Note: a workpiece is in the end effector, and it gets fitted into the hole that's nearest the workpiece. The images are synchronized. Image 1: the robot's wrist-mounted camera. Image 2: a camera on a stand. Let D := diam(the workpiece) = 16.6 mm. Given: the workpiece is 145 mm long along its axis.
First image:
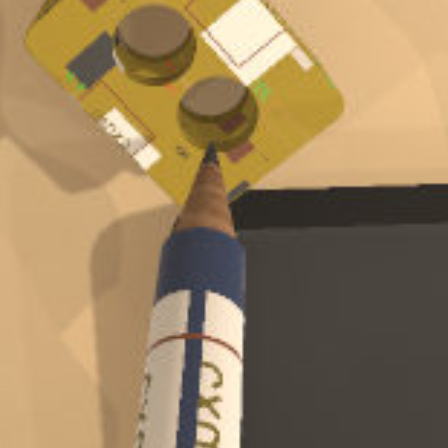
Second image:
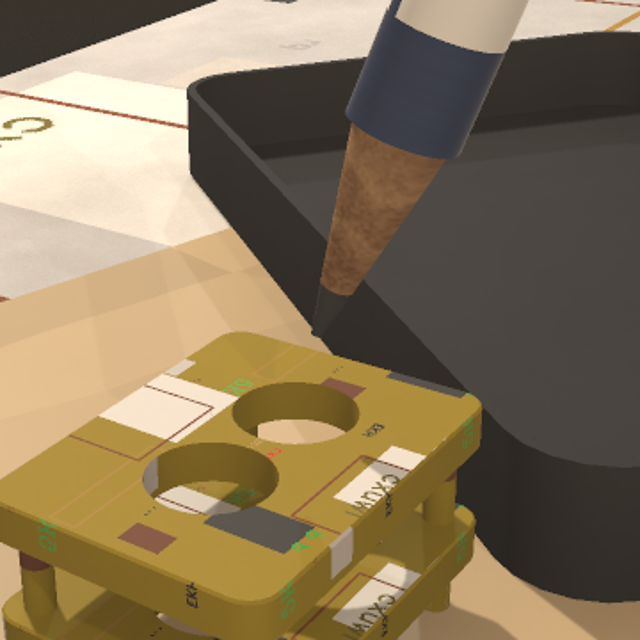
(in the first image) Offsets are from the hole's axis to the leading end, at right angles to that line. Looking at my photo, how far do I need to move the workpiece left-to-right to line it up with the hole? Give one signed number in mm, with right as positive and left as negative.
+3 mm

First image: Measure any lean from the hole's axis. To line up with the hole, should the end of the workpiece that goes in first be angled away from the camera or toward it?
away

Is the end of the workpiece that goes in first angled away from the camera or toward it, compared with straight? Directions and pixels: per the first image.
toward

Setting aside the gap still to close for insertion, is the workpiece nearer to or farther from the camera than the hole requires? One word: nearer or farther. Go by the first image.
farther

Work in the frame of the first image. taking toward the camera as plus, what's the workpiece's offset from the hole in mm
-2 mm

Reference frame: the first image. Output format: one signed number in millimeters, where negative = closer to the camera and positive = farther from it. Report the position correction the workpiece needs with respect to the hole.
-2

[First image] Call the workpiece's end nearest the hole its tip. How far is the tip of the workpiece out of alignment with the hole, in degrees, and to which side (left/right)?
10 degrees, right
